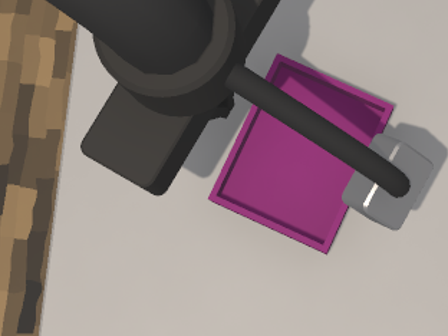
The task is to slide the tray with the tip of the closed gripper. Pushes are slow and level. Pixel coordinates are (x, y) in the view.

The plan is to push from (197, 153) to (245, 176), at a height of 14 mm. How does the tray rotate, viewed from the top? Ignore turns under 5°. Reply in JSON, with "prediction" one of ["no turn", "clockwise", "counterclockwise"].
{"prediction": "counterclockwise"}
